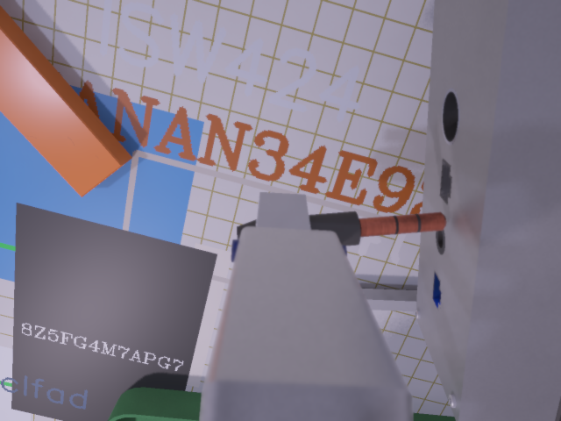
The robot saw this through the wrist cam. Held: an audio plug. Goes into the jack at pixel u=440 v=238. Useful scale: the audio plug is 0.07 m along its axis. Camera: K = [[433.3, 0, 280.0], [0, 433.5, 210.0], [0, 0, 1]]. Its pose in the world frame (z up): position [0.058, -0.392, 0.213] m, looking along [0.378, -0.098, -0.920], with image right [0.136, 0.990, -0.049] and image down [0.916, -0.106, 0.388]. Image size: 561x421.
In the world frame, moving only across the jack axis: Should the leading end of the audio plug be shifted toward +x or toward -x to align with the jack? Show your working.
Move toward the bottom of the picture ≈ 6.2 mm, along [0.90, -0.06, 0.44]
Move further from the camera ≈ 10.7 mm, along [0.44, -0.03, -0.90]
x: 6.2 × 0.9 + 10.7 × 0.44 = 10.3 mm
Answer: +x
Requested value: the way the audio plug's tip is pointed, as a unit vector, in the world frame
[0.08, 0.99, -0.13]
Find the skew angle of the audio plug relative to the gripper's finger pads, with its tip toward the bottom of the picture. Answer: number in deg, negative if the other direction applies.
-6
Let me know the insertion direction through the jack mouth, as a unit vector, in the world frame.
[0.07, 1.00, 0.00]
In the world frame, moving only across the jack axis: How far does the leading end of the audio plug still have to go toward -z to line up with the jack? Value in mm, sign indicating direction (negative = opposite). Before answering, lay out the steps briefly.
Move toward the bottom of the picture ≈ 6.2 mm, along [0.90, -0.06, 0.44]
Move further from the camera ≈ 10.7 mm, along [0.44, -0.03, -0.90]
z: 6.2 × 0.44 + 10.7 × -0.9 = -6.9 mm
Answer: 6.9
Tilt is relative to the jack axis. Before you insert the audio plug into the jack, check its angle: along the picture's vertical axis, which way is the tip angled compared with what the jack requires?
Up
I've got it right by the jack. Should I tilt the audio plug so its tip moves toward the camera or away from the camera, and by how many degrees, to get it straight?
Tip toward the camera, 7°
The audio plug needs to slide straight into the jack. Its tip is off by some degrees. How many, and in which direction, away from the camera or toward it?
7 degrees, away from the camera.
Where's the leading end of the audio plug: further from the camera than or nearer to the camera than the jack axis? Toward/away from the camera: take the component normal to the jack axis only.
nearer
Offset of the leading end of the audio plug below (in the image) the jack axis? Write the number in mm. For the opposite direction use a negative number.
-6.2
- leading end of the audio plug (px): (443, 221)
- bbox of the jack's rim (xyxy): [437, 229, 443, 248]
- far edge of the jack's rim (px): (437, 238)
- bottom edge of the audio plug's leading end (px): (444, 227)
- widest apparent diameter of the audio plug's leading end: 13 px
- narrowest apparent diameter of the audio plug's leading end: 6 px
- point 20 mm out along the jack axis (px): (384, 241)
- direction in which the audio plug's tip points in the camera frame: [1.00, -0.08, 0.06]
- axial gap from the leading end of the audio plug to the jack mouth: 1.7 mm
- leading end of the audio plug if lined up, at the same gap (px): (435, 239)
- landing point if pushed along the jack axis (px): (448, 220)
